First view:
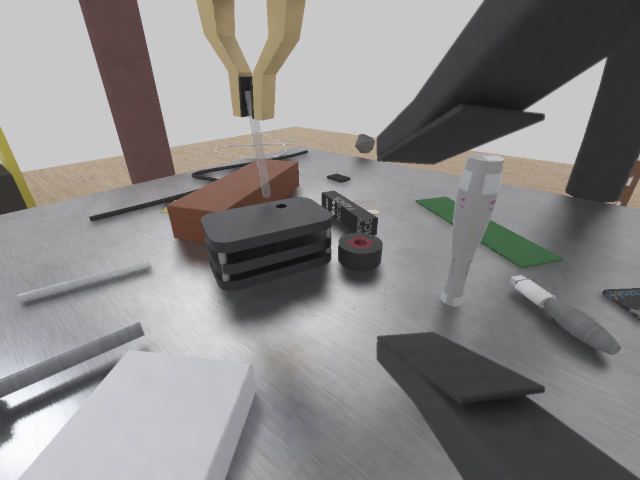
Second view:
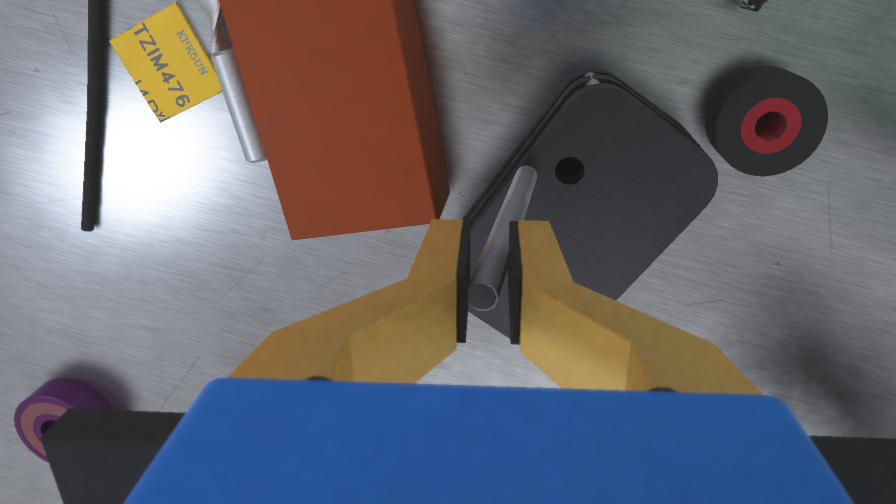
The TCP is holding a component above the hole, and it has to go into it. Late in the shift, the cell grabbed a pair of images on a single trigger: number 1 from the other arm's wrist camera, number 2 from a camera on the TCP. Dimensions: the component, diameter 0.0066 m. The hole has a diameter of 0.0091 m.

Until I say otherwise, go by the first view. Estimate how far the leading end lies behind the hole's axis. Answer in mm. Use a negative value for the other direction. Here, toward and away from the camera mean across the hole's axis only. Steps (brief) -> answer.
The first view: leading end at [267, 196], hole at [281, 206]
The second view: leading end at [526, 175], hole at [569, 170]
Let g be the gap along the axis, d the offset away from the first view's camera, and s the offset to the right in the first view
s ≈ -10.8 mm
In the first view it looks 8.5 mm out along the axis: 0.93 g + 0.37 d + 0.01 s = 8.5
In the second view it looks -0.5 mm out along the axis: 0.3 g - 0.86 d - 0.41 s = -0.5
Solving: g = 6.1 mm, d = 7.9 mm
Answer: 7.9

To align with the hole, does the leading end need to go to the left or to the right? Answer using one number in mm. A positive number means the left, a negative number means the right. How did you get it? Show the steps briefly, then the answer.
Leading end at [267, 196], hole at [281, 206]
Gap along the axis ≈ 6.1 mm
Pushed straight in, it lands at [267, 203]
Its miss has a component of 13.5 px to the left
Scale that way ≈ 1.25 px/mm
Offset = 13.5 / 1.25 = 10.8 mm
Answer: -10.8

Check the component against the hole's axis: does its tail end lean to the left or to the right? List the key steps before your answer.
Leading end at [267, 196]
50 mm back along its center line: [256, 131]
If it were straight, that would be at [261, 131]
The difference has a component of 5.4 px to the left
At about 1.38 px/mm, that's 5.4 / 1.38 = 3.9 mm
Its tail end leans asin(3.9 / 50) = 4° that way, so its leading end points to the right
Answer: Left

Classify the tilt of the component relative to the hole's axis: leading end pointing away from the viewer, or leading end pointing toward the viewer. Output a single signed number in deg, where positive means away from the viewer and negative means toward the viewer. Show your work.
If it were straight, the component would be seen about 70° from end-on
It's seen about 73° from end-on
Its tail end leans 73 - 70 = 3° away from the viewer, so its leading end points toward the viewer
Answer: -3
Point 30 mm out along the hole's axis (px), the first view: [278, 169]
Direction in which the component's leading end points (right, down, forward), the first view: [0.09, 0.90, 0.43]
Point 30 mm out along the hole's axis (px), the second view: [574, 204]
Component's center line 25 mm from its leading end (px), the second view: [515, 204]
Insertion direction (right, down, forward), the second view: [0.14, -0.41, 0.90]
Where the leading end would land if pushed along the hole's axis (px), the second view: [526, 169]

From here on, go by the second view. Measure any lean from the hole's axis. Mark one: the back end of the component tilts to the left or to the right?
left

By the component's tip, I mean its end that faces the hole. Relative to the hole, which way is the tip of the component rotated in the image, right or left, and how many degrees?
Right, 5 degrees
